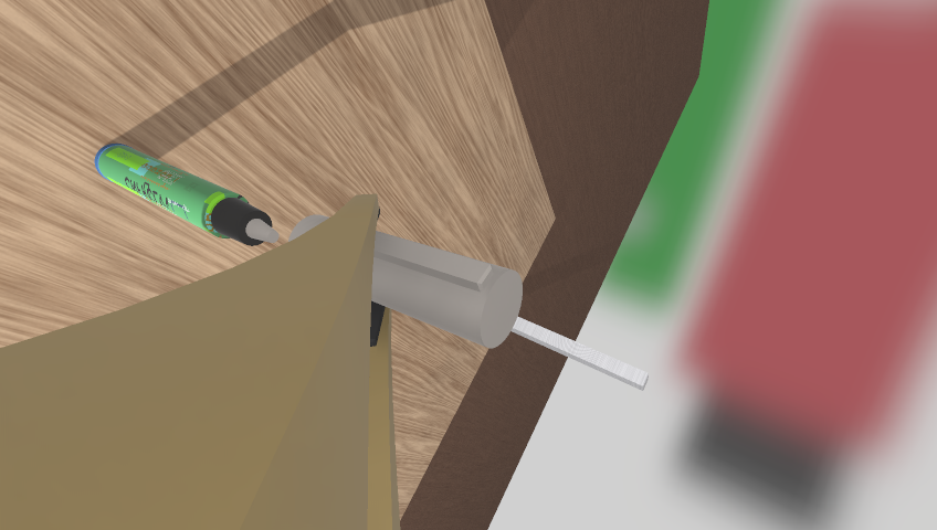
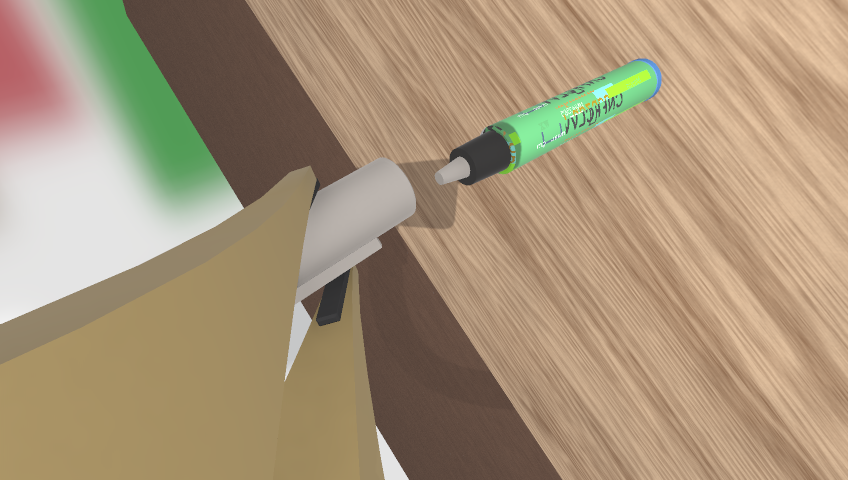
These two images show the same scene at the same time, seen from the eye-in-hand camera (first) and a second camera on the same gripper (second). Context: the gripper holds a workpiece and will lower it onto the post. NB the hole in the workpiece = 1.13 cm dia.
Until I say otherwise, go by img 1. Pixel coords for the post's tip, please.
(273, 236)

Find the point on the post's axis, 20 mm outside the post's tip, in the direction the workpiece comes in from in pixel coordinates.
(328, 263)

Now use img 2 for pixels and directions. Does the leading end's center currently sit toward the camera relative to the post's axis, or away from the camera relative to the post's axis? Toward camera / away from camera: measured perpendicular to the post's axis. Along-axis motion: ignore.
Away

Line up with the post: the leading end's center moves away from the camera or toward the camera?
Toward

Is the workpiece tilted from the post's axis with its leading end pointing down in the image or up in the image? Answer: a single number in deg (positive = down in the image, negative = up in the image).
-5

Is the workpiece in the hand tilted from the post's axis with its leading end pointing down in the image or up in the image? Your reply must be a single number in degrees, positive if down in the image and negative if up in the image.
-5

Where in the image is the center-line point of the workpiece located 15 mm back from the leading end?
(341, 219)

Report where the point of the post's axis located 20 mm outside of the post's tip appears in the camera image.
(366, 213)

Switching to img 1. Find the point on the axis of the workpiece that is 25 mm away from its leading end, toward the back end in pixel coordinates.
(388, 269)

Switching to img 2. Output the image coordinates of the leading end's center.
(395, 186)

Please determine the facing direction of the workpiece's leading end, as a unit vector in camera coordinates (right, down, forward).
[0.75, -0.51, 0.43]

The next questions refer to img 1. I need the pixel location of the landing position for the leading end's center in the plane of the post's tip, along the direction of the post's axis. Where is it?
(290, 233)

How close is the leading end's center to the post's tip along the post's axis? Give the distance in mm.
9.0 mm

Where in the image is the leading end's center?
(313, 244)

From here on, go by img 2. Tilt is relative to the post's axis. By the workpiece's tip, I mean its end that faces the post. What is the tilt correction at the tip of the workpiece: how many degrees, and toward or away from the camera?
2° away from the camera

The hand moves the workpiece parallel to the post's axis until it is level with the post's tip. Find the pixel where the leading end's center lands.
(425, 172)

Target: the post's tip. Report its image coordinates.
(439, 178)
